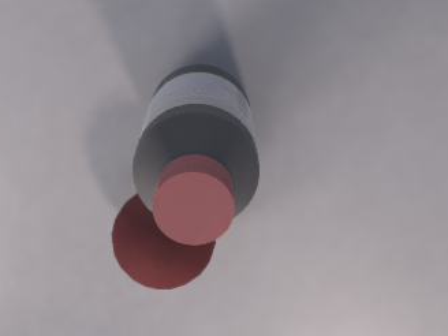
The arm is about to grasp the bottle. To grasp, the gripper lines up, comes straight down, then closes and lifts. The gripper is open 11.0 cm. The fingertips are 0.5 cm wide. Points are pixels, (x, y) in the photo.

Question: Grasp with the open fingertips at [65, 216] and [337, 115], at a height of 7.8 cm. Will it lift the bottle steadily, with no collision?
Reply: Yes.
